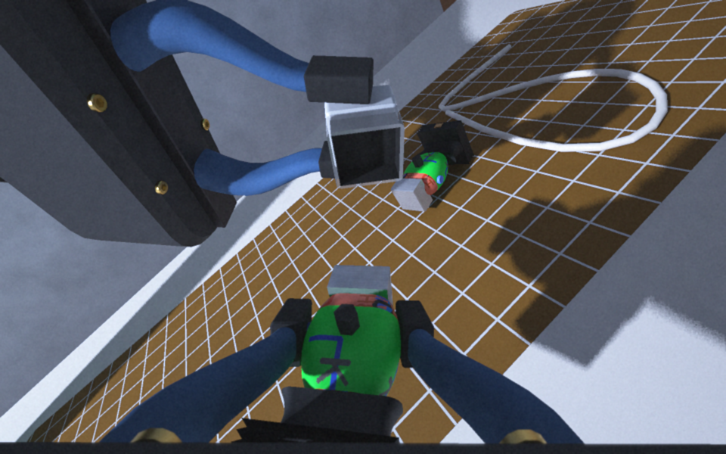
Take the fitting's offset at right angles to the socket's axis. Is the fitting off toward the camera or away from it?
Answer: away
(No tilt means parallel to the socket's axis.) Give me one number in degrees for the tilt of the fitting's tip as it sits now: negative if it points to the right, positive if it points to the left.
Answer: -13°
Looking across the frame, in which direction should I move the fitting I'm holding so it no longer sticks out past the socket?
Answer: To the right.
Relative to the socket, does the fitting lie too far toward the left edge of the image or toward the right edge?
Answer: It lies too far toward the left edge.
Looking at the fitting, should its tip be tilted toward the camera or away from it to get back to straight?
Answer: toward
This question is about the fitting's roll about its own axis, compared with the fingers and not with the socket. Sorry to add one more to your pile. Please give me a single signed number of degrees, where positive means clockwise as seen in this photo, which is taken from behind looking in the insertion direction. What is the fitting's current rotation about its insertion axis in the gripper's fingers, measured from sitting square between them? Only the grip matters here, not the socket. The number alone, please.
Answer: -8
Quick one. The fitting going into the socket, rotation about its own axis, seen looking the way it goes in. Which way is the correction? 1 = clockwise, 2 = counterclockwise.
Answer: 1
